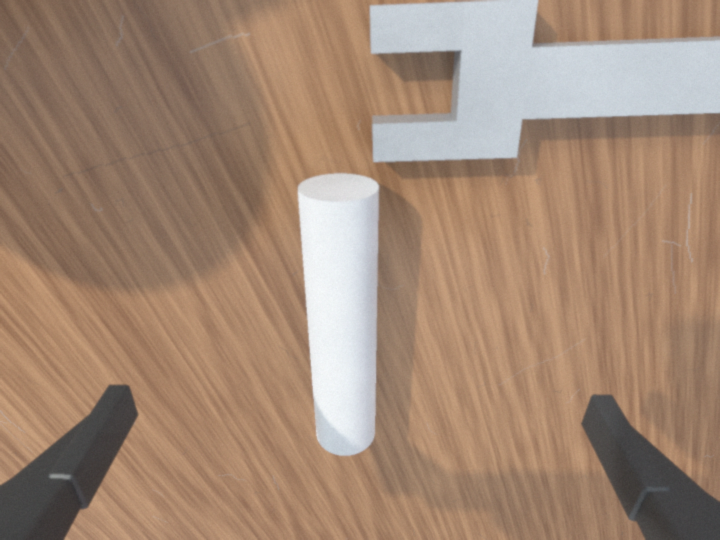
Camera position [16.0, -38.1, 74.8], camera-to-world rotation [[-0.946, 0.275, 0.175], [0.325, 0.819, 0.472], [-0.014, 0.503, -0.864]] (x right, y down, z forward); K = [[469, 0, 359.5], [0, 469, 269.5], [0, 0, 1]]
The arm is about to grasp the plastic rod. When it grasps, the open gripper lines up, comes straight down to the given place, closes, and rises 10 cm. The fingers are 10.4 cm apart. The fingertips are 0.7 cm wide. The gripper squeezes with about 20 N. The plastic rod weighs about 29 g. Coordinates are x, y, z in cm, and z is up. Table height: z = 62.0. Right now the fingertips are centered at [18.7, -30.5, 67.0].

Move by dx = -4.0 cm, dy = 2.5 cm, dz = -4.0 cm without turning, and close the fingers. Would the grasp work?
No.

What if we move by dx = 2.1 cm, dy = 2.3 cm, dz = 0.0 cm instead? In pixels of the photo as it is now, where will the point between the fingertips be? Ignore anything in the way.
[313, 483]

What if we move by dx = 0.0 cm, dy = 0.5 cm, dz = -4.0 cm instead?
[367, 318]
